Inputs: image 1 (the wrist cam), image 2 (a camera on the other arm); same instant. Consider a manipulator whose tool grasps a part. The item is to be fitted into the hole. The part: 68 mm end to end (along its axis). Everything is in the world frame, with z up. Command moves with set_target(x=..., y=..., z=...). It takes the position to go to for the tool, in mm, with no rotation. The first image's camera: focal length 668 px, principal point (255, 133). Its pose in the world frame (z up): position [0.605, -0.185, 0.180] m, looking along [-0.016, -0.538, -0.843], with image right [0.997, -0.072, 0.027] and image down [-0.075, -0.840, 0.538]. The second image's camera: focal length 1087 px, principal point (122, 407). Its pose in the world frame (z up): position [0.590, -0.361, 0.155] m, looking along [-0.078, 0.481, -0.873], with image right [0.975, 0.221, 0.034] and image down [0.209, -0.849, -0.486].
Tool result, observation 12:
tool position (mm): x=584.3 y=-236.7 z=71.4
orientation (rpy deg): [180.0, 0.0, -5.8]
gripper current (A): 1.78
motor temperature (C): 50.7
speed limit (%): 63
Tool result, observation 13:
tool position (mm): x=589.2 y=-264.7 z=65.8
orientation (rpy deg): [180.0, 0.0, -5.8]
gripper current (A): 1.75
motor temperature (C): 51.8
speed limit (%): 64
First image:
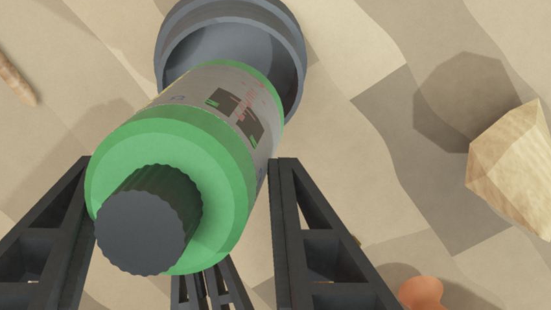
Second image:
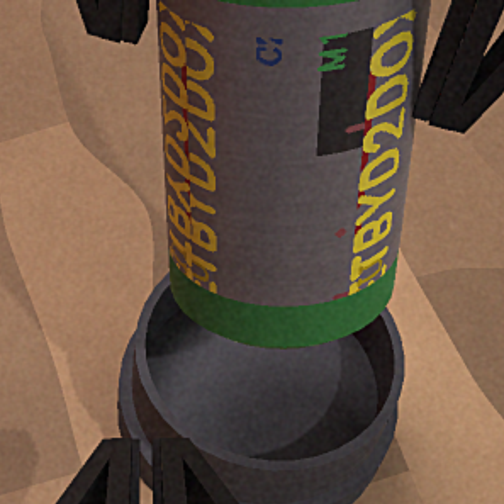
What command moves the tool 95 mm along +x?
set_target(x=684.2, y=-264.7, z=65.8)
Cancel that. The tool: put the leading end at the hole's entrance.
set_target(x=590.2, y=-264.5, z=50.3)
